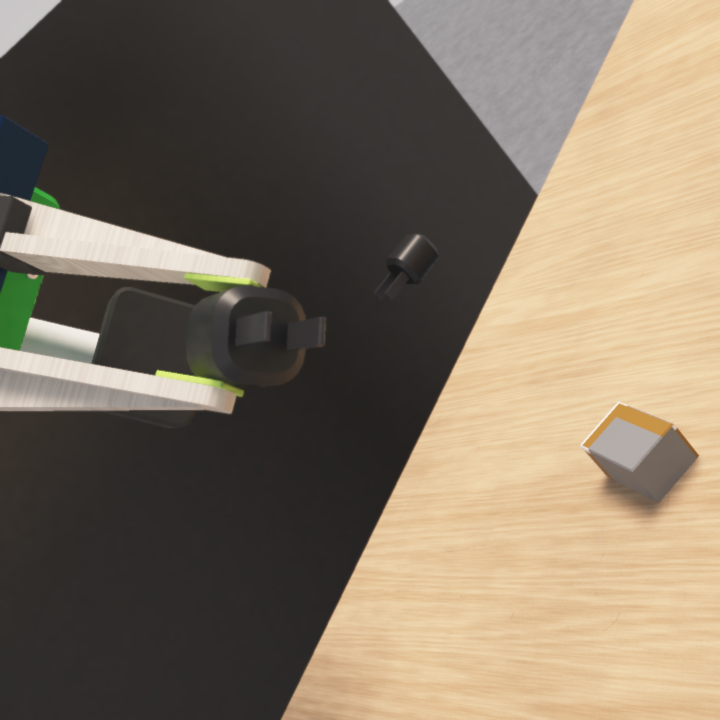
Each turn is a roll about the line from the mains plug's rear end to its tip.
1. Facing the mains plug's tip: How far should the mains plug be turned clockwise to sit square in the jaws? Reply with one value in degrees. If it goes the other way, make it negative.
13
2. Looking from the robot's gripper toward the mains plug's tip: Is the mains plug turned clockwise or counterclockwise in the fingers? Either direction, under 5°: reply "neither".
clockwise
